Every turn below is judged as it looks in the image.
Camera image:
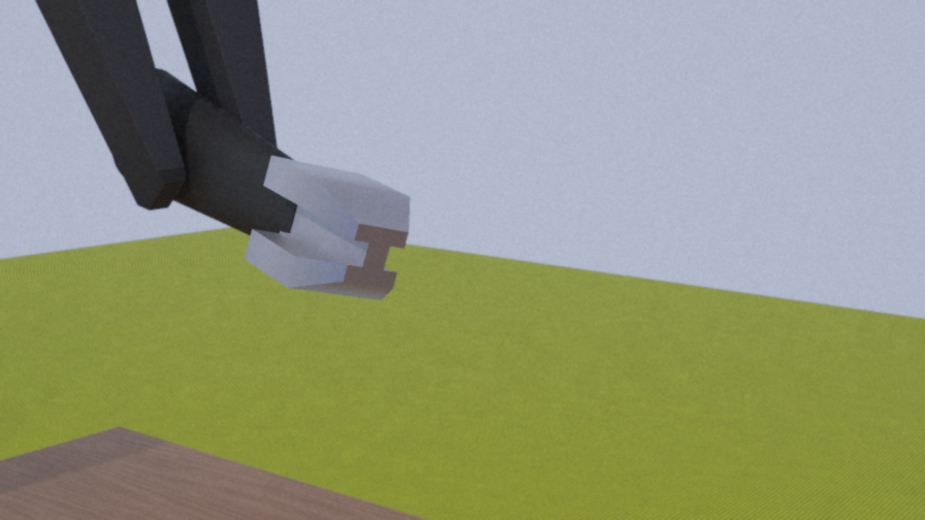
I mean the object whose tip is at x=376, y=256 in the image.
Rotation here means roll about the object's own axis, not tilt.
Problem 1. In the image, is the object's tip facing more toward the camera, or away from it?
Toward
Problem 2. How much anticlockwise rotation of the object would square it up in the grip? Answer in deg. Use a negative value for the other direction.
17.1
